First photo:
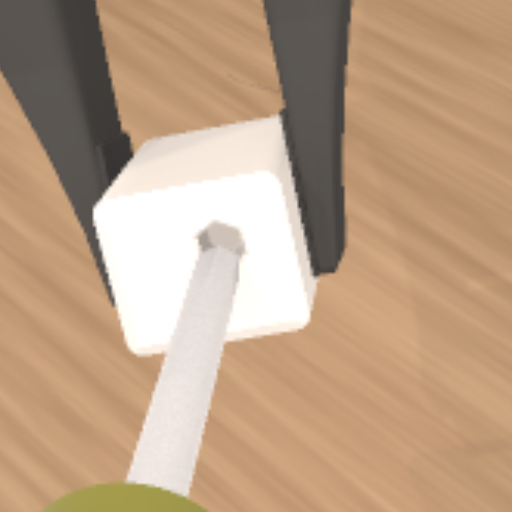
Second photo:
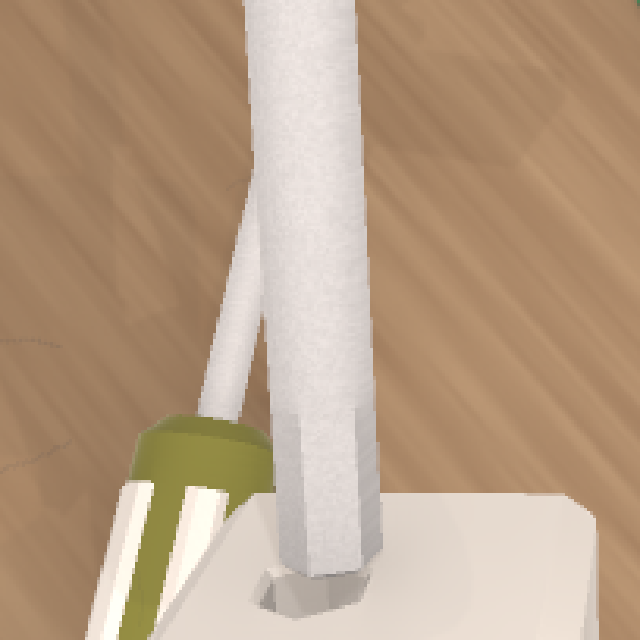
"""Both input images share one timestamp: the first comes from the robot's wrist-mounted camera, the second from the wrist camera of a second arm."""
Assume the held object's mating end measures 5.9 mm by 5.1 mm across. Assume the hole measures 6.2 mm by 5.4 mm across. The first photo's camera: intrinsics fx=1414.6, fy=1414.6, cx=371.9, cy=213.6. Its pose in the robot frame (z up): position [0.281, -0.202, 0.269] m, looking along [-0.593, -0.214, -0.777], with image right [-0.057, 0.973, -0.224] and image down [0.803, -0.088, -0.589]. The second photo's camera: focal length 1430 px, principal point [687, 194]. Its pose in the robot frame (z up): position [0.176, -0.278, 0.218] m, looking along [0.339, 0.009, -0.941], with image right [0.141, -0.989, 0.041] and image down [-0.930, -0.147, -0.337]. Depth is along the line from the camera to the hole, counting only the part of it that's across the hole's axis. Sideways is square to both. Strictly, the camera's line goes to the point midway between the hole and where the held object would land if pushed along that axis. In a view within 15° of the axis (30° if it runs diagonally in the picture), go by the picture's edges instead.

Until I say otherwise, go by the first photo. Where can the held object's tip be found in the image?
[219, 264]
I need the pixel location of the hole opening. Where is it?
[220, 246]
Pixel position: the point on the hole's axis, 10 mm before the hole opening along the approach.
[208, 273]
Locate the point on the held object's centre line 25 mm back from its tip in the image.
[193, 357]
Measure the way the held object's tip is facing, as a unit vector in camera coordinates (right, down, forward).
[0.01, -0.38, 0.93]
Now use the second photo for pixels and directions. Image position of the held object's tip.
[332, 560]
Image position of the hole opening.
[312, 585]
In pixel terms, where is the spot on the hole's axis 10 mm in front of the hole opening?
[299, 424]
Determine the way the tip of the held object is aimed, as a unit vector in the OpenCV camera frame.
[0.01, 0.98, 0.18]
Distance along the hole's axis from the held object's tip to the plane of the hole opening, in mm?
0.3 mm
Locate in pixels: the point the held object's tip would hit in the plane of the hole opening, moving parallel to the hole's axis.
[332, 565]
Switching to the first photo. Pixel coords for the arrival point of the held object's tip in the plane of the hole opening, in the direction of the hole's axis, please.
[219, 263]
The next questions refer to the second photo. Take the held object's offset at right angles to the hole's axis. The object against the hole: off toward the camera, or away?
away
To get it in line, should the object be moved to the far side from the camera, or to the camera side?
To the camera side, 2.0 mm.
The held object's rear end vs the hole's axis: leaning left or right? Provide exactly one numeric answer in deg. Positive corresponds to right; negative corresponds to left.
1
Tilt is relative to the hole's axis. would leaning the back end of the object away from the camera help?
no
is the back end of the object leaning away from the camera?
yes
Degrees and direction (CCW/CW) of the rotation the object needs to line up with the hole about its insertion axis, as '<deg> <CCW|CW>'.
11 CCW
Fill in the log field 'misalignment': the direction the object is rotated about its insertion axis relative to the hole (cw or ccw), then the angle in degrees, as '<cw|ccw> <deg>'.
cw 11
